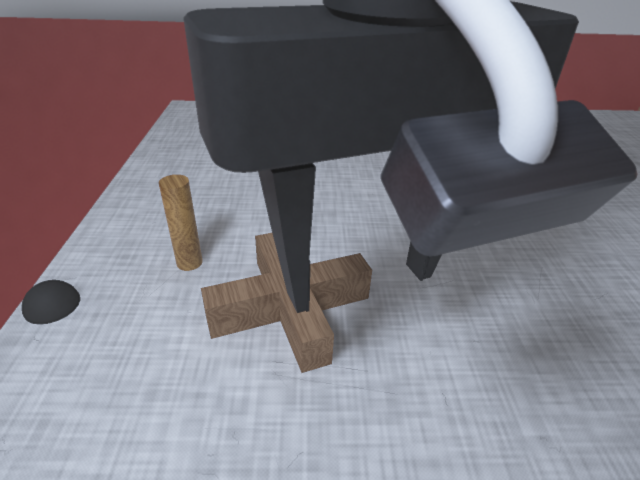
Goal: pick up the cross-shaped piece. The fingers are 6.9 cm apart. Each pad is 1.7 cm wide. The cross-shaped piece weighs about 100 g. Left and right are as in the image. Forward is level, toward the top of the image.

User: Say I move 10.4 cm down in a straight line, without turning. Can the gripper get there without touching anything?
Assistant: No
